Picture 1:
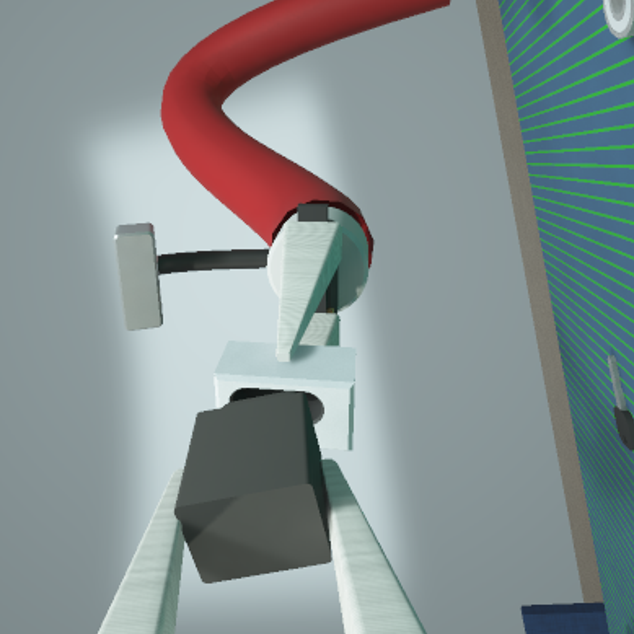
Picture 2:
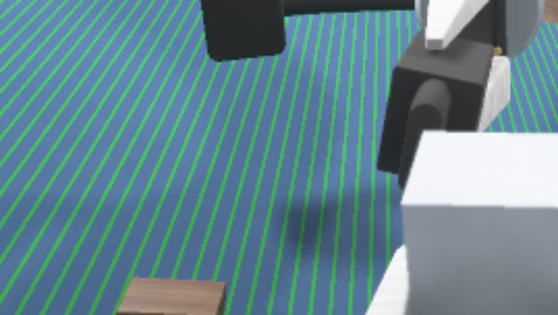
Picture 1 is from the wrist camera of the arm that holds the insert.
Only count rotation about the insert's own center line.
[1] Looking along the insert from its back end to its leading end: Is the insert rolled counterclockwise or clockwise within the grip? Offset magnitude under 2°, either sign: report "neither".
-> Counterclockwise
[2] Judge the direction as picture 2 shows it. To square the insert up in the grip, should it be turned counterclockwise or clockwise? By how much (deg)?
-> Counterclockwise, 12°
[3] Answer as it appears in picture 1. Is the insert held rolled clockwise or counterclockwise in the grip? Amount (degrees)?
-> Counterclockwise, 12°
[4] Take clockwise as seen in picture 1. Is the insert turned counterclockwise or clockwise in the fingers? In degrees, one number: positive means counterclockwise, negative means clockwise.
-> 12
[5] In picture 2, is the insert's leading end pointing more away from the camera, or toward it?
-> Toward
